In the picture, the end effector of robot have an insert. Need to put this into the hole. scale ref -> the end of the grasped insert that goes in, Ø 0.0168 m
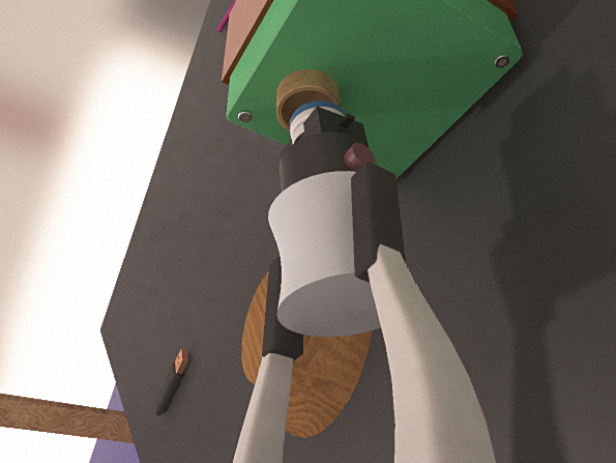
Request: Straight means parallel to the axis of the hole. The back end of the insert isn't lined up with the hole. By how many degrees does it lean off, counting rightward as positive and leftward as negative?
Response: +5°

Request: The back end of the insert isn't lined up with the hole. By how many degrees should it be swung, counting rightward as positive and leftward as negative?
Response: -5°

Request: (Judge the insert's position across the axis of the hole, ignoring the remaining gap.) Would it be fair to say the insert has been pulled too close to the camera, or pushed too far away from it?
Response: pulled

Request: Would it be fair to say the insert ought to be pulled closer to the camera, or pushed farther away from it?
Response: pushed

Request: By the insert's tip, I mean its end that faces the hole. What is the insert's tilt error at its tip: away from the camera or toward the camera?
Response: The tip is off by 4° toward the camera.

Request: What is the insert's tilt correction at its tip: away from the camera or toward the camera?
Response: The tip needs 4° away from the camera.

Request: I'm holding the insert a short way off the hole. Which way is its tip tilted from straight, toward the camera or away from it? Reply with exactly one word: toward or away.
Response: toward

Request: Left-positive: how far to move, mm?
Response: 2.6 mm

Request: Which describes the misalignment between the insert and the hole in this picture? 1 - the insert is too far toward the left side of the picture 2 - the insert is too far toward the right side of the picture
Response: 2

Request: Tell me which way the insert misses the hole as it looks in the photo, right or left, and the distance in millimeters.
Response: Right, 2.6 millimeters
